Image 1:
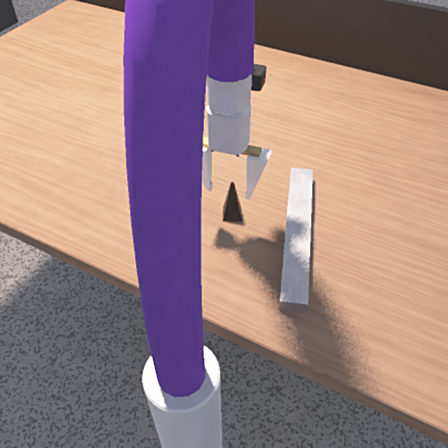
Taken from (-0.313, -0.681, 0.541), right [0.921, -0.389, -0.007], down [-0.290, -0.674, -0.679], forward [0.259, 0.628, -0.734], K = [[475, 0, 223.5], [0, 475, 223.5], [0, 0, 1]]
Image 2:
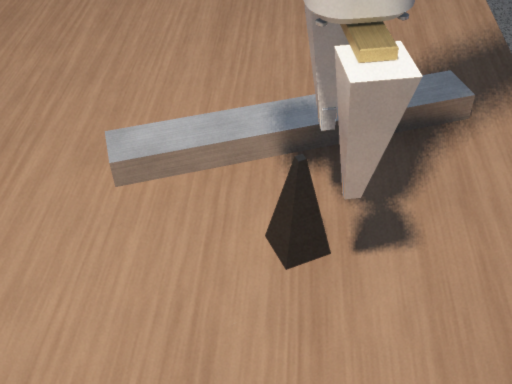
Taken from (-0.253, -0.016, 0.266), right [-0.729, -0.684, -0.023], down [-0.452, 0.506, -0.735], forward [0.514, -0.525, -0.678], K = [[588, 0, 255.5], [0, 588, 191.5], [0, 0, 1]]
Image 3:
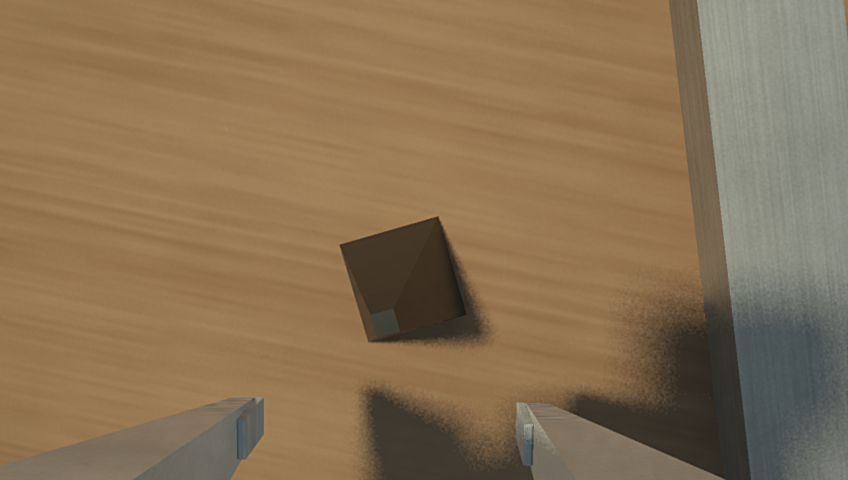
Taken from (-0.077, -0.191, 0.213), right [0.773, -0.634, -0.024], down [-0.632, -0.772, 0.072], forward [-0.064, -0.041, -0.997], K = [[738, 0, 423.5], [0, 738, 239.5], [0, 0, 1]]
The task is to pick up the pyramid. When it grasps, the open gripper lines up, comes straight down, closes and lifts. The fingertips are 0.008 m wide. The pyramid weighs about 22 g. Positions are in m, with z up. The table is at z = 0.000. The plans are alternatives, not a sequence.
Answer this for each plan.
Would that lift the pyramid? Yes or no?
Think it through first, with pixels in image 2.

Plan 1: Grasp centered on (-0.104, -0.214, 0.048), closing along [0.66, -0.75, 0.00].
Open fingertips: (313, 211) and (310, 149)
Their height above the table: 0.048 m
Way in: clear.
The fingers overlap it by 0.019 m from their tips.
They meet a corner or a slope.
That's too steep for friction to hold.
Answer: No

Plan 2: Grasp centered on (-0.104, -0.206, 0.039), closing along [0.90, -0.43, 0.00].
Open fingertips: (284, 170) and (323, 229)
Their height above the table: 0.039 m
Way in: clear.
The fingers overlap it by 0.029 m from their tips.
Width at the pads: 0.014 m
Once gripped, the pads press on it about 10° from head-on.
Weight: about 22 g
Center of mass: (298, 221), 0.002 m horizontally from the middle of where it's gripped
The pads can hold that.
Answer: Yes

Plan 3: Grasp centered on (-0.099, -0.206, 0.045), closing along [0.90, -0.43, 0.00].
Open fingertips: (277, 159) and (315, 217)
Their height above the table: 0.045 m
Way in: clear.
The fingers overlap it by 0.023 m from their tips.
Width at the pads: 0.012 m
Once gripped, the pads press on it about 10° from head-on.
Weight: about 22 g
Center of mass: (298, 221), 0.001 m horizontally from the middle of where it's gripped
The pads can hold that.
Answer: Yes

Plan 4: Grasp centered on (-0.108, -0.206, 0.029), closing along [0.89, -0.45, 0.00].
Open fingertips: (289, 185) and (326, 245)
Their height above the table: 0.029 m
Way in: clear.
The fingers overlap it by 0.039 m from their tips.
Width at the pads: 0.018 m
Once gripped, the pads press on it about 10° from head-on.
Weight: about 22 g
Center of mass: (298, 221), 0.003 m horizontally from the middle of where it's gripped
The pads can hold that.
Answer: Yes

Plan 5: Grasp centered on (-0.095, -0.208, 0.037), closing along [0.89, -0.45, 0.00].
Open fingertips: (275, 165) and (310, 223)
Their height above the table: 0.037 m
Way in: clear.
The fingers overlap it by 0.032 m from their tips.
Width at the pads: 0.015 m
Once gripped, the pads press on it about 10° from head-on.
Weight: about 22 g
Center of mass: (298, 221), 0.001 m horizontally from the middle of where it's gripped
The pads can hold that.
Answer: Yes

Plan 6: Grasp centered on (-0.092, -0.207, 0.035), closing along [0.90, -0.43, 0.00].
Open fingertips: (269, 166) and (306, 222)
Their height above the table: 0.035 m
Way in: clear.
The fingers overlap it by 0.033 m from their tips.
Width at the pads: 0.016 m
Once gripped, the pads press on it about 10° from head-on.
Weight: about 22 g
Center of mass: (298, 221), 0.003 m horizontally from the middle of where it's gripped
The pads can hold that.
Answer: Yes
